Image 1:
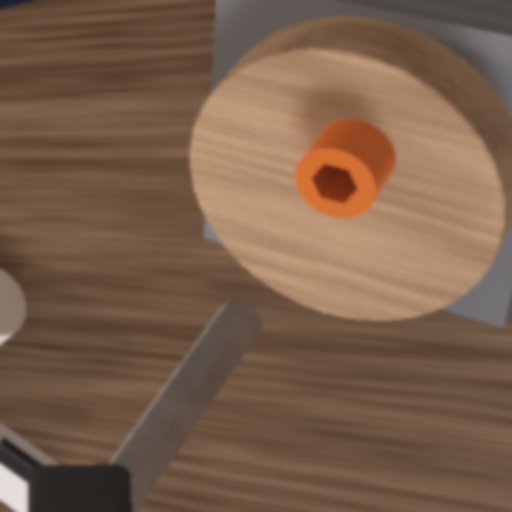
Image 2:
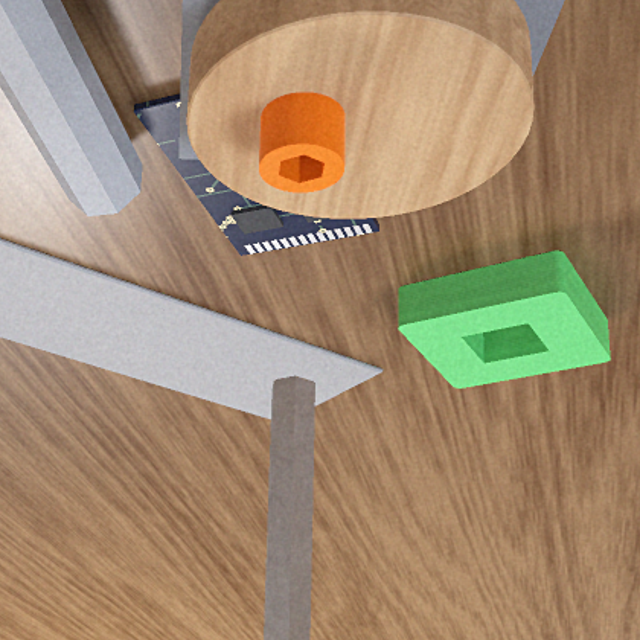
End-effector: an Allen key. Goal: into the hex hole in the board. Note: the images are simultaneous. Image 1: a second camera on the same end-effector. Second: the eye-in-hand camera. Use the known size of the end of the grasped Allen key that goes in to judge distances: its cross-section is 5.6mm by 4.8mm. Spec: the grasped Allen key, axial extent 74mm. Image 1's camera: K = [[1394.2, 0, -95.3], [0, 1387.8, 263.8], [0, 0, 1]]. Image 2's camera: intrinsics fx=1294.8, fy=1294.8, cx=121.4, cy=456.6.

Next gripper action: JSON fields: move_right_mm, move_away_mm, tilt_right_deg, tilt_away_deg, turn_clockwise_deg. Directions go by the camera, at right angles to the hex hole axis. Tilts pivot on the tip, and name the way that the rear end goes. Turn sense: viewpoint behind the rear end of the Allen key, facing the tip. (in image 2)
{"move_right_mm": 0.3, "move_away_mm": 0.1, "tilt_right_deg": 0, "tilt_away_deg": 0, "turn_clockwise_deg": 0}
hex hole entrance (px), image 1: (334, 184)
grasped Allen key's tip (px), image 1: (241, 316)
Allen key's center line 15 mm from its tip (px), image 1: (186, 394)
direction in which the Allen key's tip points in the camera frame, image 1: [0.55, -0.56, 0.62]
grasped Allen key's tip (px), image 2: (293, 384)
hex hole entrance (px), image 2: (301, 169)
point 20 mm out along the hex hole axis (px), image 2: (297, 309)
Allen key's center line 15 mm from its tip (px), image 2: (290, 504)
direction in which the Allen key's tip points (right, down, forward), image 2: [0.07, -0.93, 0.36]
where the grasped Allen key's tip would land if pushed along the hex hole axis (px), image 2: (299, 168)
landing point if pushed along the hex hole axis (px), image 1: (335, 182)
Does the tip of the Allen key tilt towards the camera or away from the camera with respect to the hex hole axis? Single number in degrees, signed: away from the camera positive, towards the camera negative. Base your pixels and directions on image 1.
+0.1
